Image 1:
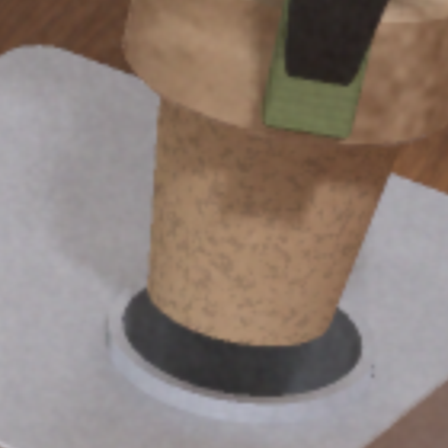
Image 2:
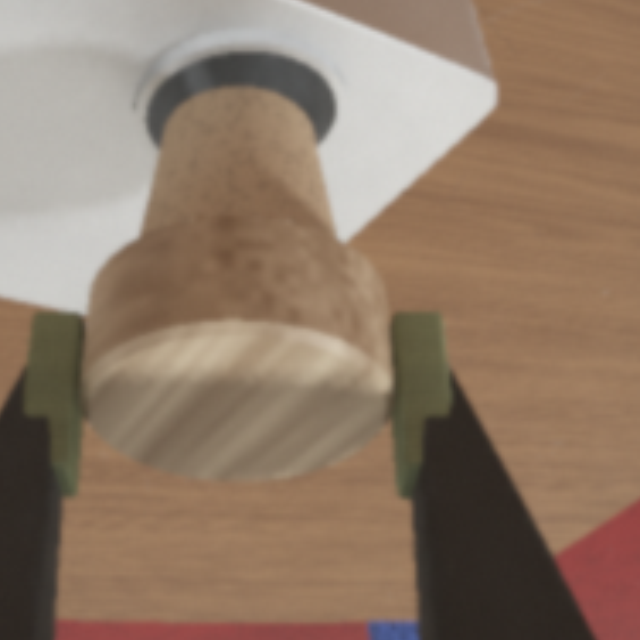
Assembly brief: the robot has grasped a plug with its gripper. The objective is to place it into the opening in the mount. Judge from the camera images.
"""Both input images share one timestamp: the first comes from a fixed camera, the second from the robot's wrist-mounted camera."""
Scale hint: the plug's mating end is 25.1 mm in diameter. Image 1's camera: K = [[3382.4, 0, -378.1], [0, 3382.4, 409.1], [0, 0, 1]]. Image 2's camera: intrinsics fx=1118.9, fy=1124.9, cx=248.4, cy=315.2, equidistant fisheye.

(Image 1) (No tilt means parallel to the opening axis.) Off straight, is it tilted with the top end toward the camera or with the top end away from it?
Top away
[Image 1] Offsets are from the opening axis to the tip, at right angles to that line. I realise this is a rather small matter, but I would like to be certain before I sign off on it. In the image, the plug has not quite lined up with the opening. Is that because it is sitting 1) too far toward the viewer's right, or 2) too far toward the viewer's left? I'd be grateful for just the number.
2
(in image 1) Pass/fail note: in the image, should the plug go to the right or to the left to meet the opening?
To the right
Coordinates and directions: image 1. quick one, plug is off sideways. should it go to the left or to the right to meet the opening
to the right
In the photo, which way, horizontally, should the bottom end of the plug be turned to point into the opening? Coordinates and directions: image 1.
Right
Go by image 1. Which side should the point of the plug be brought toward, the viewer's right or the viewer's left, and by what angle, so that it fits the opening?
The viewer's right, 4°
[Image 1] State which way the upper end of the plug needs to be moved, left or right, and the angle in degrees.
Left, 4 degrees
